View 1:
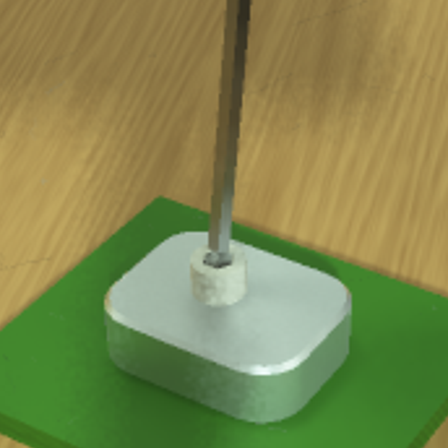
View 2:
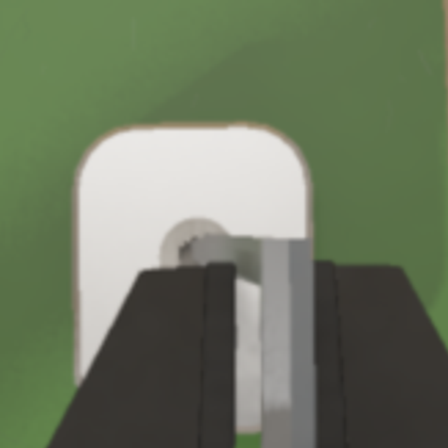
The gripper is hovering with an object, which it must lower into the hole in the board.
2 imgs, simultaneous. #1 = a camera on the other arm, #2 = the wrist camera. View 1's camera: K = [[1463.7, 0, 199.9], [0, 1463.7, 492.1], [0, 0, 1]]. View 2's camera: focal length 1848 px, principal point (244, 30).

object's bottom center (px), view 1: (218, 247)
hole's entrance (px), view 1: (218, 259)
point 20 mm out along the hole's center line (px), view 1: (216, 131)
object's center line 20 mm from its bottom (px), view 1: (229, 116)
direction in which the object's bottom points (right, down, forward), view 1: [-0.06, 0.73, 0.68]
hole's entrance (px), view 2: (197, 256)
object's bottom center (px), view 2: (206, 250)
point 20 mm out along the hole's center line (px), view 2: (192, 249)
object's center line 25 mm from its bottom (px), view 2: (224, 254)
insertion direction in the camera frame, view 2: [0.00, 0.15, 0.99]
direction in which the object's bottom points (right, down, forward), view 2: [-0.08, 0.10, 0.99]
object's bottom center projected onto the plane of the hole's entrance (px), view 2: (206, 250)
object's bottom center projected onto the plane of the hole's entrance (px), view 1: (218, 254)
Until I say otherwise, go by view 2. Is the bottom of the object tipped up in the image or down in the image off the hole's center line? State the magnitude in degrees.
3° up
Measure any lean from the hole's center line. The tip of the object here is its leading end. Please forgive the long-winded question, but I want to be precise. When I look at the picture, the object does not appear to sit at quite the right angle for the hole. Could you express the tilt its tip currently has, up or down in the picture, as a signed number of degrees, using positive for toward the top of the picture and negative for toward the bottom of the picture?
+3°
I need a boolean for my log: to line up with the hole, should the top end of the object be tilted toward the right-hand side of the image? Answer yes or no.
no
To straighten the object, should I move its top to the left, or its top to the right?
Top to the left
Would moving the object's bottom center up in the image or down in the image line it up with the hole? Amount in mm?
0.6 mm down
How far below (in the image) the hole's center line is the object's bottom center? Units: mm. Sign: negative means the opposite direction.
-0.6
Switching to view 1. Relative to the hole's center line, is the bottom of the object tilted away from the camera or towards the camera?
towards
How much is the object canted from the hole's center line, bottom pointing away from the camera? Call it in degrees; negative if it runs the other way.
-2
